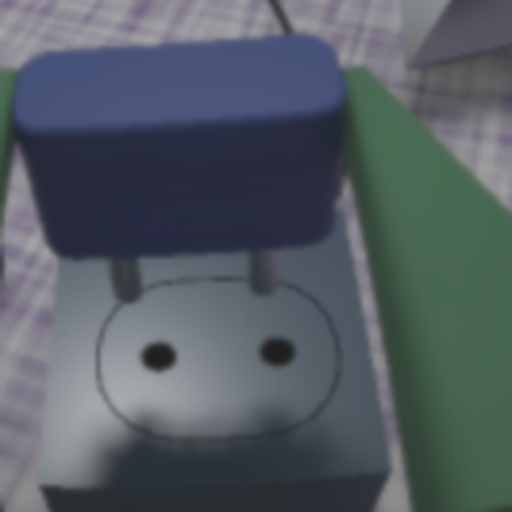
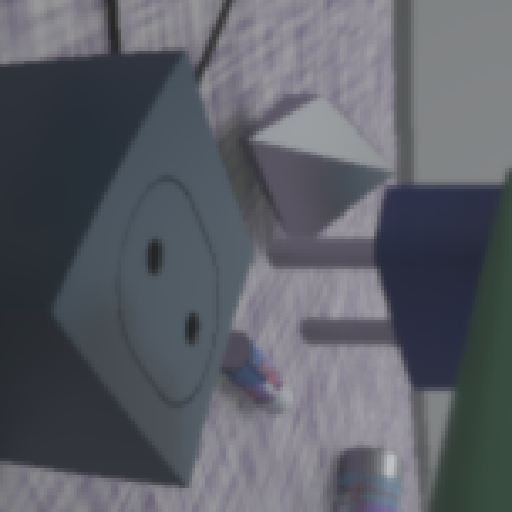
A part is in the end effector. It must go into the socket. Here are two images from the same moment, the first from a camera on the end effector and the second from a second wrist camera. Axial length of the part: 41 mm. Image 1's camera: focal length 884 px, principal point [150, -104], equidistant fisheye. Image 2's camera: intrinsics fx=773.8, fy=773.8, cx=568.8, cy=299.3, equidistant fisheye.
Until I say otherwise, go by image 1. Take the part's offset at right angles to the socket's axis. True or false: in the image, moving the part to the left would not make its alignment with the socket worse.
False
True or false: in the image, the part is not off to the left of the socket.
False
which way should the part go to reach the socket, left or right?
right
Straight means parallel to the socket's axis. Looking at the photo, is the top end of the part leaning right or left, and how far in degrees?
Left, 3°
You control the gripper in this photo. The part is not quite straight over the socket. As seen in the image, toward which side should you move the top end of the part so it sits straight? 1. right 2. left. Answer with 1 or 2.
1
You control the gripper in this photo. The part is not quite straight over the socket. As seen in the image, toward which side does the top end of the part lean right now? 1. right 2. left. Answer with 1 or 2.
2
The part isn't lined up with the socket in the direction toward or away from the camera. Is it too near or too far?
Too near
